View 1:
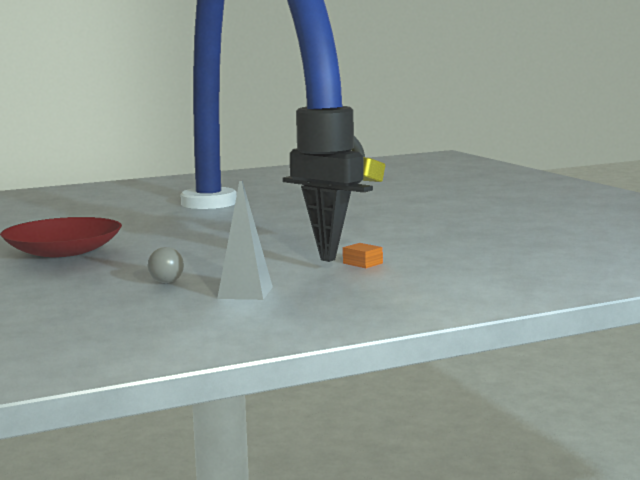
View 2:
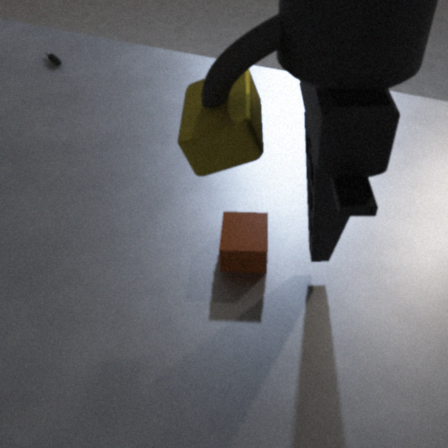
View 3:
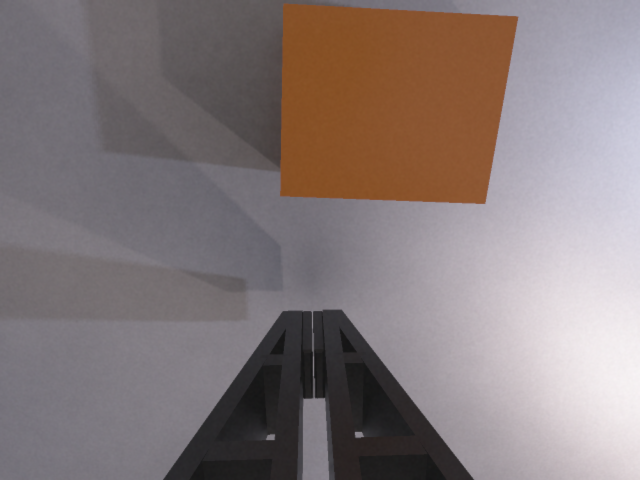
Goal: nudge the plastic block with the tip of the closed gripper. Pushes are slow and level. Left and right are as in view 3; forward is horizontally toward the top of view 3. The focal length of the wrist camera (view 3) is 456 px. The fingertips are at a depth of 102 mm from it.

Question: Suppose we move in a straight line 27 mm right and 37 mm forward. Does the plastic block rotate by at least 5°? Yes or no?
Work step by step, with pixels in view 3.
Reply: The push goes from (312, 332) to (446, 167).
In view 3, it goes mostly up.
The center of mass is at (382, 107).
The push's line passes right of the center of mass.
Pushing up, right of the center of mass, turns it counterclockwise.
Answer: Yes
